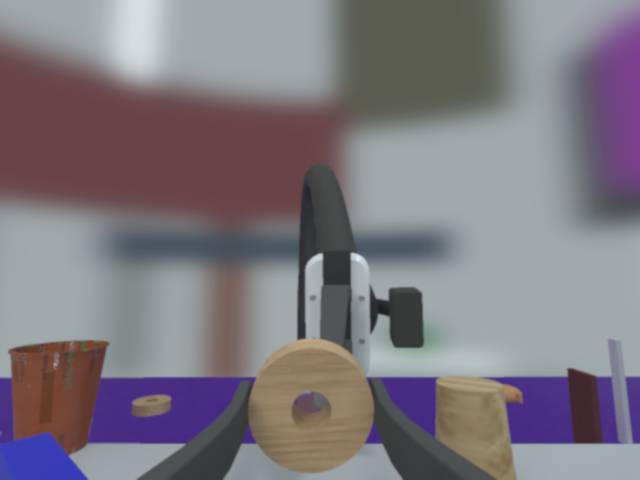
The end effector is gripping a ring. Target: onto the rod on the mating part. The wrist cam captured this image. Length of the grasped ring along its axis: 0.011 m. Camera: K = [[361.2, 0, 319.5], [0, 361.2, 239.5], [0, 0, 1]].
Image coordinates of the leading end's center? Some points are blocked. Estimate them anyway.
(311, 395)
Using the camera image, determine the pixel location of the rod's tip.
(324, 399)
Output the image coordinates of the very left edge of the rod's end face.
(313, 396)
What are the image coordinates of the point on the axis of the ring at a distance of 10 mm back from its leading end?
(311, 409)
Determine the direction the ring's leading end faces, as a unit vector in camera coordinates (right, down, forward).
[-0.03, -0.02, 1.00]
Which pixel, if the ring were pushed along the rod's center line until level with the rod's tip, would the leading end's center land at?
(317, 368)
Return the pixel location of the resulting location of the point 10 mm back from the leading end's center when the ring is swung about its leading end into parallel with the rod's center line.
(307, 409)
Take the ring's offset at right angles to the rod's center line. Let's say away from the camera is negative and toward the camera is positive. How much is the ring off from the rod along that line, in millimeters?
+12.1 mm
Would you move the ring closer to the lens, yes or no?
No
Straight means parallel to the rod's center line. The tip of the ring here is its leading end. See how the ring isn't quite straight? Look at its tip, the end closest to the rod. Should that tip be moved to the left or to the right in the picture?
Right
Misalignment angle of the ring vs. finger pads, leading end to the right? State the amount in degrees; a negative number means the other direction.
0
